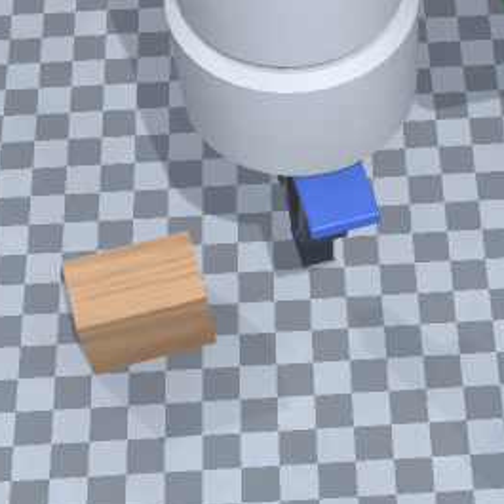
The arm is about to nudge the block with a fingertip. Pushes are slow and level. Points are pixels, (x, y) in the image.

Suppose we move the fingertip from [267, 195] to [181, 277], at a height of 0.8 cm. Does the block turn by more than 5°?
No
